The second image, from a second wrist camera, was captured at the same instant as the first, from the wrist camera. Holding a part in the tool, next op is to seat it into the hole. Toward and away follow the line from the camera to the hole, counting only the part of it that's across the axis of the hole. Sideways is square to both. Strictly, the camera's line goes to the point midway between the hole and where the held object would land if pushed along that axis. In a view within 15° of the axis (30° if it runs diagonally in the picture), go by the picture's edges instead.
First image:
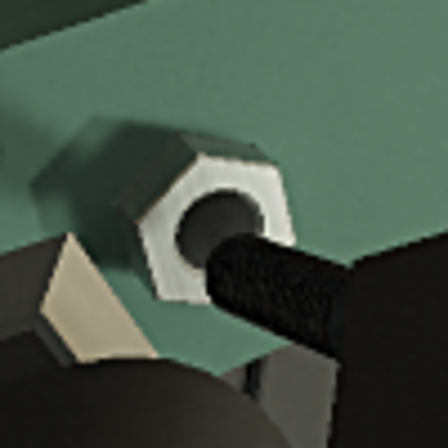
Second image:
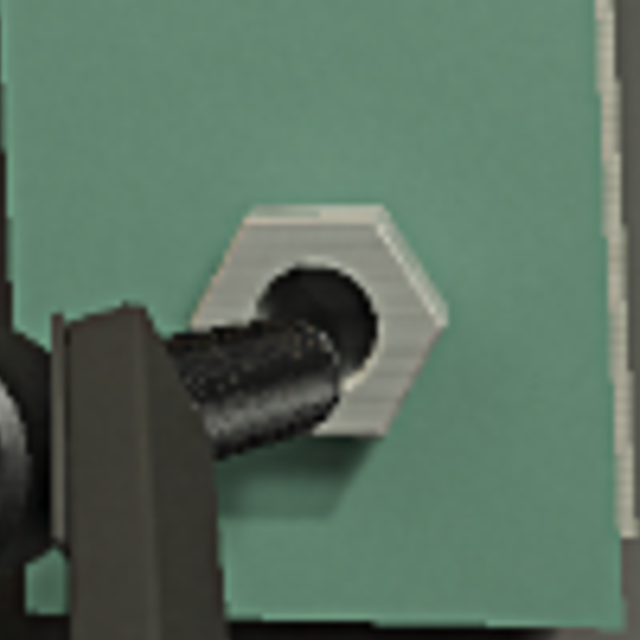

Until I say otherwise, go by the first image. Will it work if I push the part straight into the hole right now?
No. Swing the part's rear end 11 degrees to the left and 10 degrees further from the camera, pivoting on its tip. Move the part 1.4 mm to the right and 1.7 mm further from the camera. Then guide it straight in.
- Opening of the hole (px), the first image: x=218, y=233
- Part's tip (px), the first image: x=239, y=273
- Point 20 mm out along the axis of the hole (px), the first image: x=281, y=299
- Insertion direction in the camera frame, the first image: [-0.48, -0.29, 0.83]
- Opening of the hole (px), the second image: x=314, y=327
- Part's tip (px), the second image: x=288, y=375
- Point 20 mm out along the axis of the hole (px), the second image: x=288, y=368
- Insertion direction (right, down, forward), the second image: [0.26, -0.03, 0.96]
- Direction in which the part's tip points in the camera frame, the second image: [0.48, 0.06, 0.88]
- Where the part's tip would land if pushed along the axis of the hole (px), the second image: x=304, y=349
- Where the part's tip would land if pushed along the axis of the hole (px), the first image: x=202, y=233
